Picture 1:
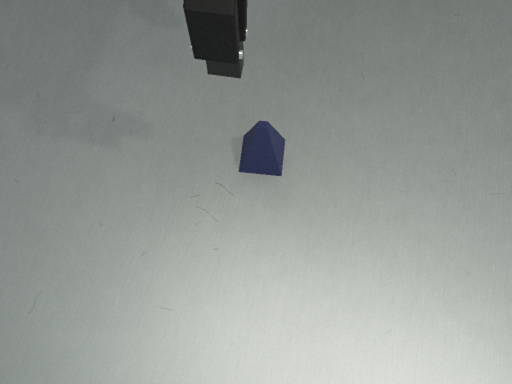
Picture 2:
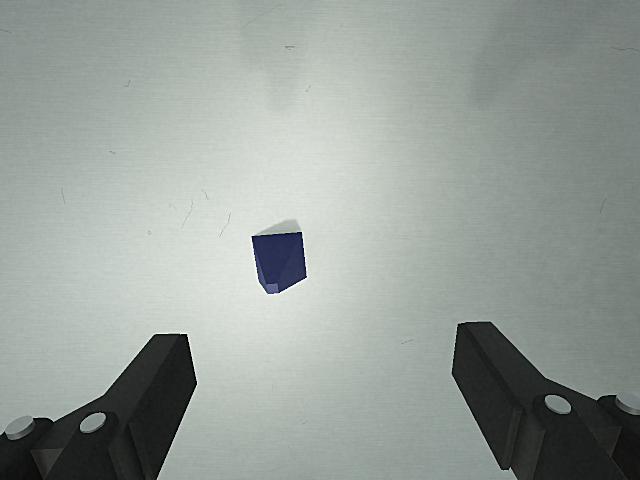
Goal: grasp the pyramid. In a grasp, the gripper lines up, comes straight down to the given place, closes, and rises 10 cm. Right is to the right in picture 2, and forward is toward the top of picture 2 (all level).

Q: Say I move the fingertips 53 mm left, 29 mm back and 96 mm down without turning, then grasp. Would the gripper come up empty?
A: No
